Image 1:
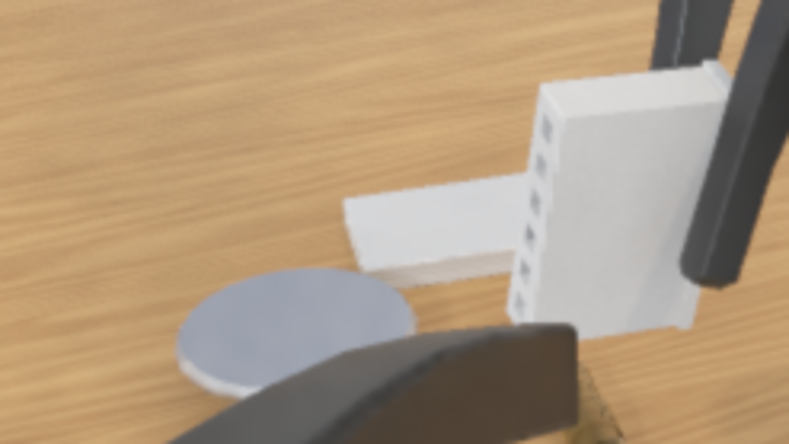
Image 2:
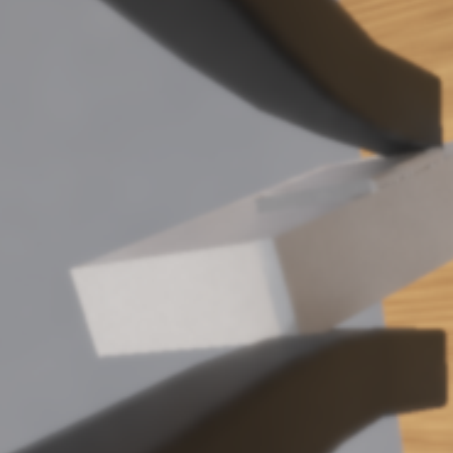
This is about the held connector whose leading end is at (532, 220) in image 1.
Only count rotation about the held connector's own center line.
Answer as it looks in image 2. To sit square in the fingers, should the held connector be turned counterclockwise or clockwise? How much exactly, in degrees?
Clockwise, 19.2°

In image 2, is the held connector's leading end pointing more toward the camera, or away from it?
Away
